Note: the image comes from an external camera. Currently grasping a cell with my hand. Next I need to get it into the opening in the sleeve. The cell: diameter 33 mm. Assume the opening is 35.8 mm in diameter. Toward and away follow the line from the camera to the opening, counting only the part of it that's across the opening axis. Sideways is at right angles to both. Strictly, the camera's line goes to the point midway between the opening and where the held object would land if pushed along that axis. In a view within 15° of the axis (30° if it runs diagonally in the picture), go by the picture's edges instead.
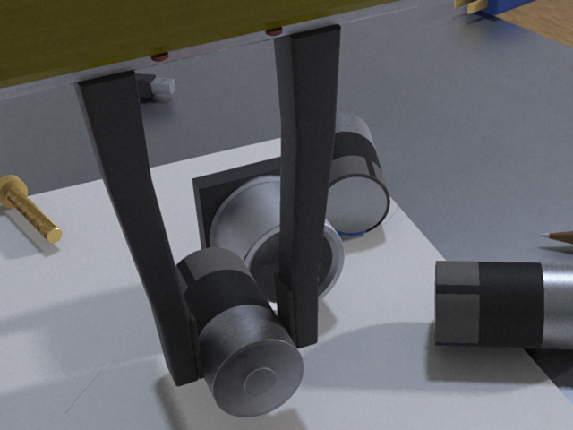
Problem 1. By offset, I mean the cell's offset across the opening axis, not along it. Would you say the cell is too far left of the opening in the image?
Yes

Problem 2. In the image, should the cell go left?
No

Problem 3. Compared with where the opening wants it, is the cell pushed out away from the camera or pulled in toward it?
Pulled in

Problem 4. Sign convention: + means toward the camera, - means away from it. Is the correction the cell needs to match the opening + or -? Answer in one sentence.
The correction is -.
